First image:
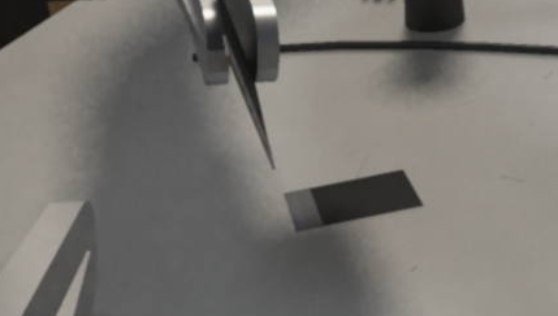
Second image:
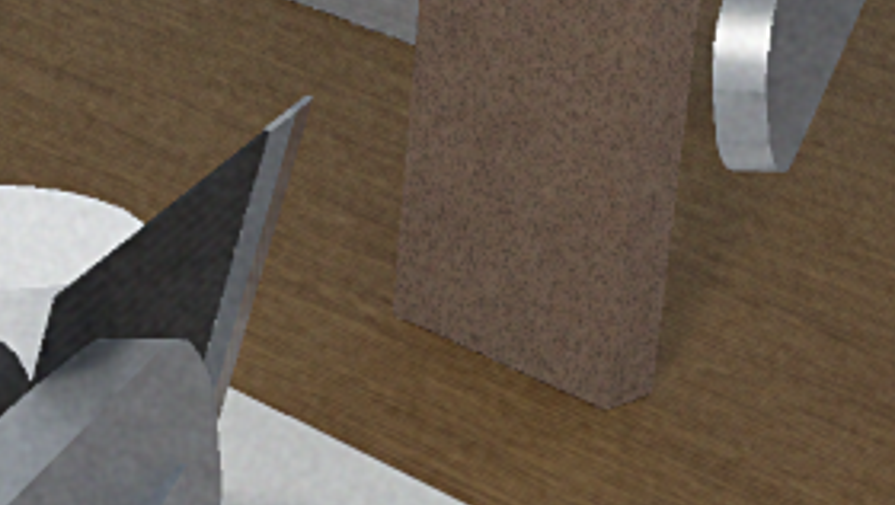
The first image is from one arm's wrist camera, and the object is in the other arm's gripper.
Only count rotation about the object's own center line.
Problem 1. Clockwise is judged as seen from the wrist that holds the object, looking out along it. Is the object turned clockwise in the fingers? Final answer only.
yes

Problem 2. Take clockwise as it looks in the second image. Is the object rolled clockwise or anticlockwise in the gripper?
clockwise

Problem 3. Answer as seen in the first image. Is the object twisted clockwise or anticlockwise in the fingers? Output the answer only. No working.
anticlockwise

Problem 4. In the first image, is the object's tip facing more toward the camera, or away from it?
toward
